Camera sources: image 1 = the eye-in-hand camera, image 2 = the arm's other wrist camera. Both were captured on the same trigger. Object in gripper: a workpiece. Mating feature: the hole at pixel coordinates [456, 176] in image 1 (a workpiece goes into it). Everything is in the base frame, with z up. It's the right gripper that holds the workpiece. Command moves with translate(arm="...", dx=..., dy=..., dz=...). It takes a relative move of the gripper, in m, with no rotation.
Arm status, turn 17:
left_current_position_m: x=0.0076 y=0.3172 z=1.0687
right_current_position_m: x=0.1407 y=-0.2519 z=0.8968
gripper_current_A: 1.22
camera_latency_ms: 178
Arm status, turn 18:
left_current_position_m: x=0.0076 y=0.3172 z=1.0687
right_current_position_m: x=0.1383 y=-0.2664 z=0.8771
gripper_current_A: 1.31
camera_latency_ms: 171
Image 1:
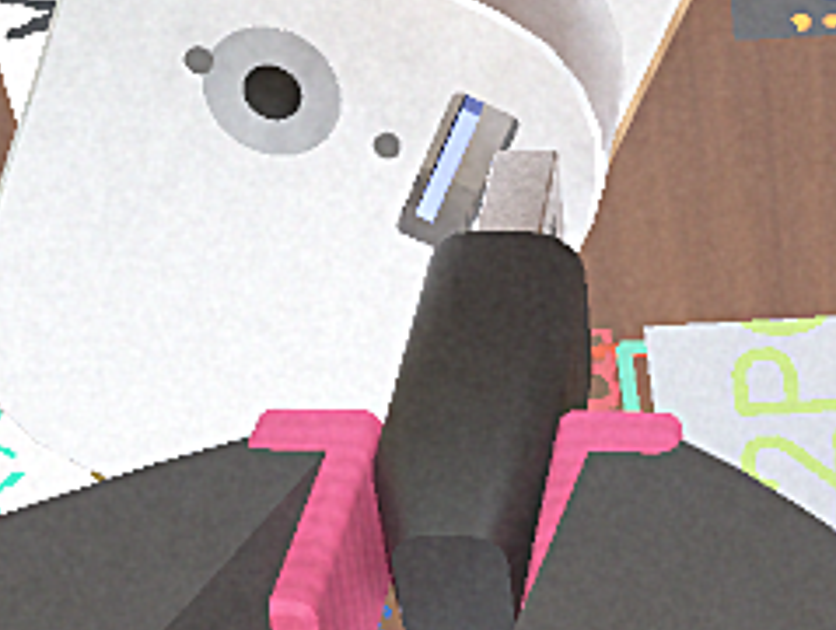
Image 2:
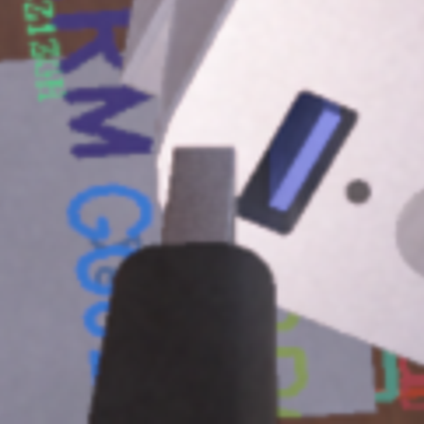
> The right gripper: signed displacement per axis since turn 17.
x=-0.0024 y=-0.0145 z=-0.0197
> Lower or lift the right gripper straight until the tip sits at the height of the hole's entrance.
translate(arm="right", dx=0.0000, dy=0.0000, dz=-0.0065)
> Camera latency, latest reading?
171 ms
